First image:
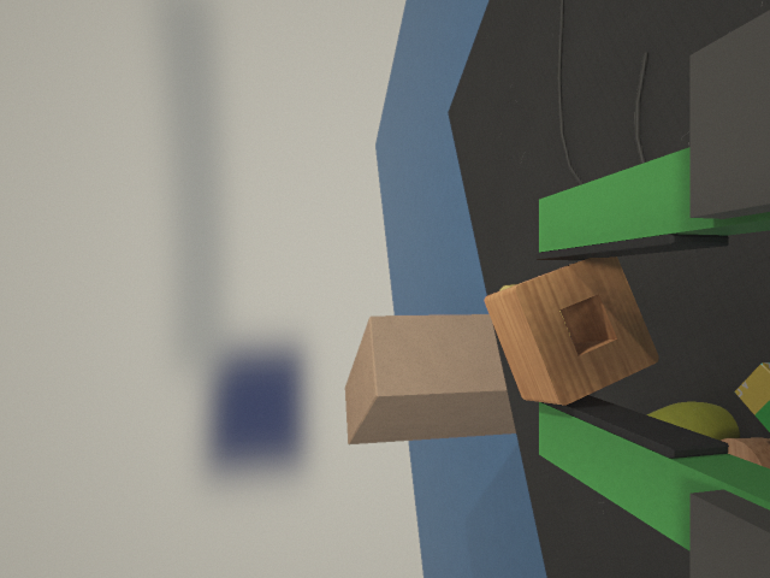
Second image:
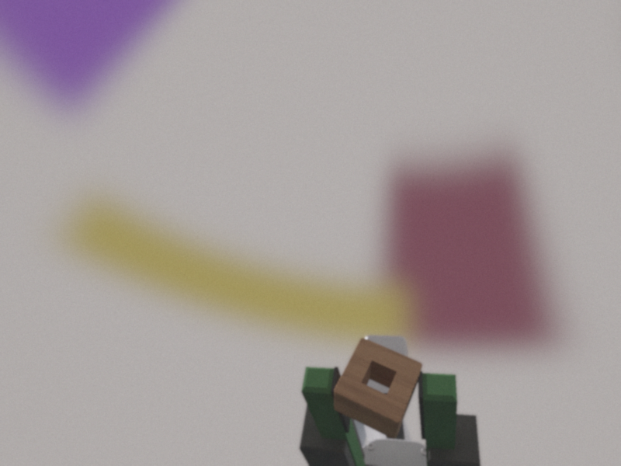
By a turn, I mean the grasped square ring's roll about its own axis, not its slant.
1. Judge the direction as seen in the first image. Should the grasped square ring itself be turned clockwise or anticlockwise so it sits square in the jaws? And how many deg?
Clockwise, 19°

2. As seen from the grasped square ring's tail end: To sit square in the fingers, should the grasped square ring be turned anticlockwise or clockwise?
Clockwise

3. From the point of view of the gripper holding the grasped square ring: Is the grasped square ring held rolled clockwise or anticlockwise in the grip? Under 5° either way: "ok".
Anticlockwise

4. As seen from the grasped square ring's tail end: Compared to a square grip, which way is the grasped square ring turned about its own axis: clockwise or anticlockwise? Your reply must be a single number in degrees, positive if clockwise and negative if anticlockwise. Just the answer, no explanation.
-19
